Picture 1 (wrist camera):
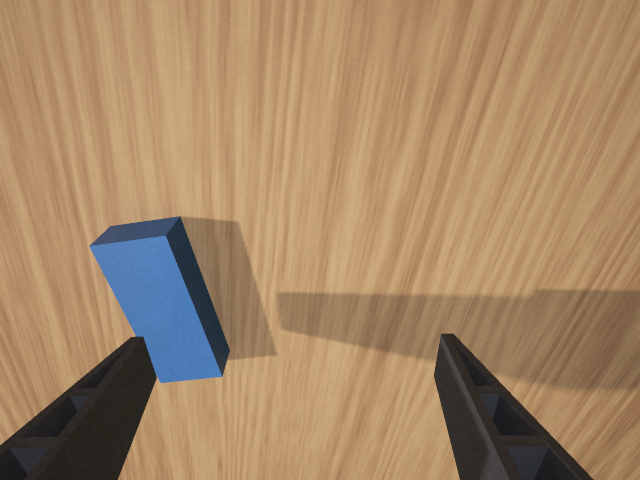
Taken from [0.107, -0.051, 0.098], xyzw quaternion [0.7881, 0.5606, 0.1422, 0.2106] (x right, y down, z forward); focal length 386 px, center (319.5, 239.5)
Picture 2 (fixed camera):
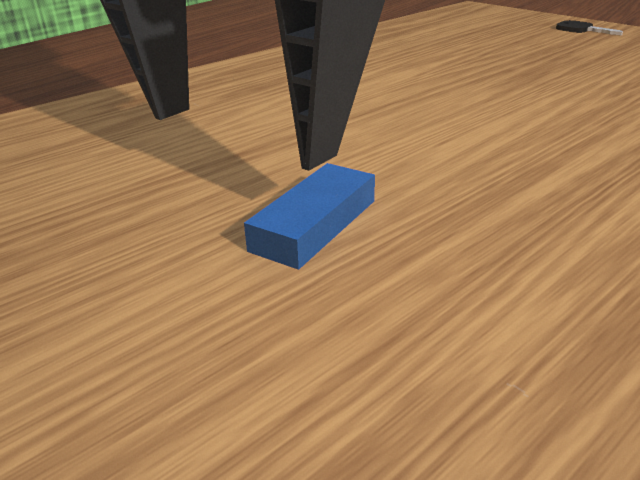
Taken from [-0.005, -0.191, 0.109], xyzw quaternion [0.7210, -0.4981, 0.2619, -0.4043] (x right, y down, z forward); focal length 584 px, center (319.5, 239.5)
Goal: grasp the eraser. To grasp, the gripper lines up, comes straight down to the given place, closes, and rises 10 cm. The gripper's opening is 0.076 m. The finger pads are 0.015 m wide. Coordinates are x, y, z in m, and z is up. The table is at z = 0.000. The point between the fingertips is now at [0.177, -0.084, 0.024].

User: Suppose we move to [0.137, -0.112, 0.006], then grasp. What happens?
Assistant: It's held firmly, and lifts cleanly.

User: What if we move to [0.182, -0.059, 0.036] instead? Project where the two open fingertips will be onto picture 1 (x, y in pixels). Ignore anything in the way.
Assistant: [232, 388] and [560, 386]
